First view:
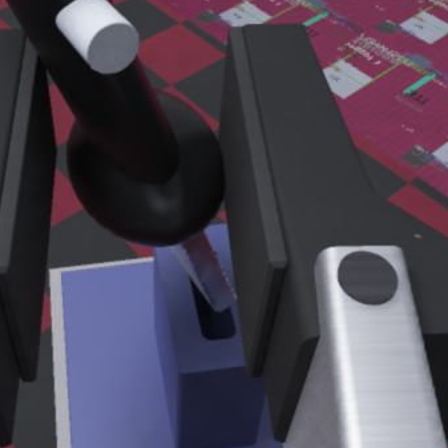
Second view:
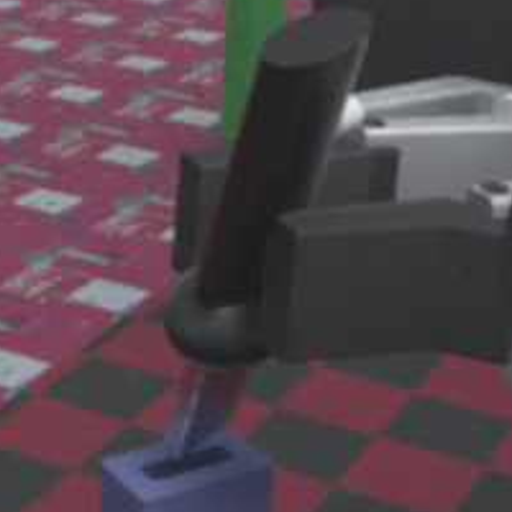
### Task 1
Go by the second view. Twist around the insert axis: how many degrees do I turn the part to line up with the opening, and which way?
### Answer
20°, clockwise
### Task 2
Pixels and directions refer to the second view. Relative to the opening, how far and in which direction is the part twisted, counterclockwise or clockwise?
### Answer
It's twisted 20° counterclockwise.
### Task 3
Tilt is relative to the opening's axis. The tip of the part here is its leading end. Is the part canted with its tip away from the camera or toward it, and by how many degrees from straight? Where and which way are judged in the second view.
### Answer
Tip away from the camera, 16°
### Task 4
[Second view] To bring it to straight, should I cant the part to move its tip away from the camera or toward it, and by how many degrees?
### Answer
Tip toward the camera, 16°
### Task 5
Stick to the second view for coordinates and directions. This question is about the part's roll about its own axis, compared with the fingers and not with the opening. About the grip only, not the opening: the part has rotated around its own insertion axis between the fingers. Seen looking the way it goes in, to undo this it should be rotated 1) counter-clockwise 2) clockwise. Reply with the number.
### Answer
2
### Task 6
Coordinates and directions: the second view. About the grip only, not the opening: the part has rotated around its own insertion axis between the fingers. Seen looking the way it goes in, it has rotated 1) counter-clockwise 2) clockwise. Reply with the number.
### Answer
1
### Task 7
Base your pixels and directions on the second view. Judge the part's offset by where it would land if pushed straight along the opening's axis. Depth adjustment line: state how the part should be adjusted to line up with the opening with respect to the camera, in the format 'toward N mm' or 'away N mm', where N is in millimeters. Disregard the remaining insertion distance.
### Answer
away 0.9 mm
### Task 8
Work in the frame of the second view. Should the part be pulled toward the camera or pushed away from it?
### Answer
pushed
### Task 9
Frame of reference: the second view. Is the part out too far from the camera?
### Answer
No
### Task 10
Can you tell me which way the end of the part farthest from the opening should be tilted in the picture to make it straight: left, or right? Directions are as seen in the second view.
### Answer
Left
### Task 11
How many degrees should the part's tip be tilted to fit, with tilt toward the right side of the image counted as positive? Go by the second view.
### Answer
10°
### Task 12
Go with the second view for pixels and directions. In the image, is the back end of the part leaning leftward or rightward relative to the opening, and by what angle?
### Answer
Rightward, 10°
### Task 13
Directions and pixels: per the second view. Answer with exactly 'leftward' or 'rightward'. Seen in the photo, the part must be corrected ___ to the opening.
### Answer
leftward
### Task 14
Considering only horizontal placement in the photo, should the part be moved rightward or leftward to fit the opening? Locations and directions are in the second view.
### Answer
It should be moved leftward.
